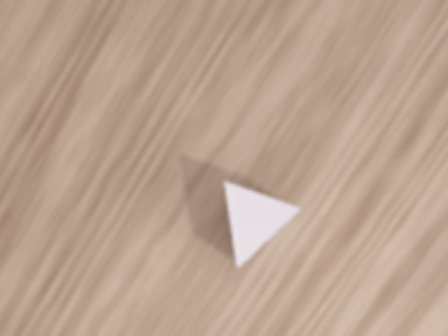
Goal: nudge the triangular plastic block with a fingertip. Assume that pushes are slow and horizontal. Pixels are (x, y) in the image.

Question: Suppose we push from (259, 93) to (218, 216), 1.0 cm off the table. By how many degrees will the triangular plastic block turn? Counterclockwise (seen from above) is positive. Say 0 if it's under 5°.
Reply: 68
